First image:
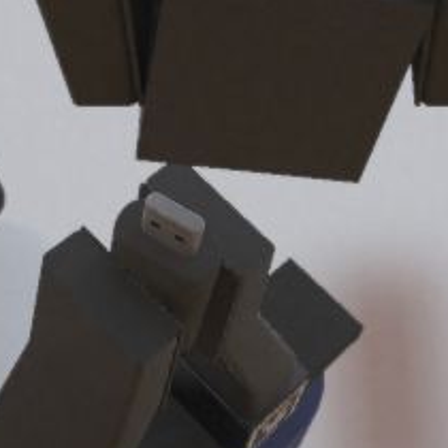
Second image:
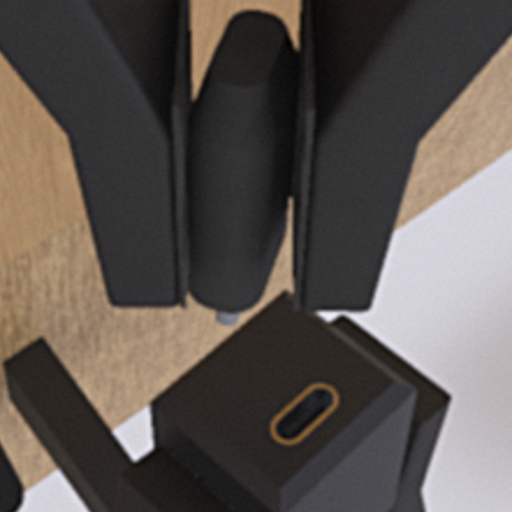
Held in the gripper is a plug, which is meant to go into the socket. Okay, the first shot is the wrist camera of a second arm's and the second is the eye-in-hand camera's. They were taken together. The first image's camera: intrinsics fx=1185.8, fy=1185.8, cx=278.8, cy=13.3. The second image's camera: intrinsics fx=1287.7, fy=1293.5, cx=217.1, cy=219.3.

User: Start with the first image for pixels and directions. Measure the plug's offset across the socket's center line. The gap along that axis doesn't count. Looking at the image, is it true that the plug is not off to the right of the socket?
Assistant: Yes
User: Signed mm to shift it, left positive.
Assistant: -3.4 mm
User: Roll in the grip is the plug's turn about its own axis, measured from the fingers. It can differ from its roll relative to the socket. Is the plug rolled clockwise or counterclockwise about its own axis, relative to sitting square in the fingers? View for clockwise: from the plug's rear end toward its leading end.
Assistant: clockwise
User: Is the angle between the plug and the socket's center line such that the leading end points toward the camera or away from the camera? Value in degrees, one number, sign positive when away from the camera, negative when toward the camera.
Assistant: -2
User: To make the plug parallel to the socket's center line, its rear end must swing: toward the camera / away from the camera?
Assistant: toward
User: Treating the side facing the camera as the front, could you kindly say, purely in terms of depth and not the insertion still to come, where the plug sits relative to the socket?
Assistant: In front of it
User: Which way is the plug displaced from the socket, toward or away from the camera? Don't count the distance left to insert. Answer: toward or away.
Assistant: toward
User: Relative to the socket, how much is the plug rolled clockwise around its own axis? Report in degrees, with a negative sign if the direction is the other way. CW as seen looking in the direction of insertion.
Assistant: -27
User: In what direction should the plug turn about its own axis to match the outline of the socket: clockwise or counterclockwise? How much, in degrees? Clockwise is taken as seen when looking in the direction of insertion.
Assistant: clockwise, 27°
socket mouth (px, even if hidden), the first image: (239, 70)
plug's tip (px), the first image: (175, 211)
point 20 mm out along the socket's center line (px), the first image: (215, 163)
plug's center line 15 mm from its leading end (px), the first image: (162, 265)
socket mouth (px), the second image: (304, 413)
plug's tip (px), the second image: (235, 296)
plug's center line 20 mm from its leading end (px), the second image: (241, 176)
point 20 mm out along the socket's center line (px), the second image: (312, 315)
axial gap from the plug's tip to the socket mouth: 21.0 mm
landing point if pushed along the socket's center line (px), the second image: (234, 401)
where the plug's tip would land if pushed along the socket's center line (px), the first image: (197, 115)
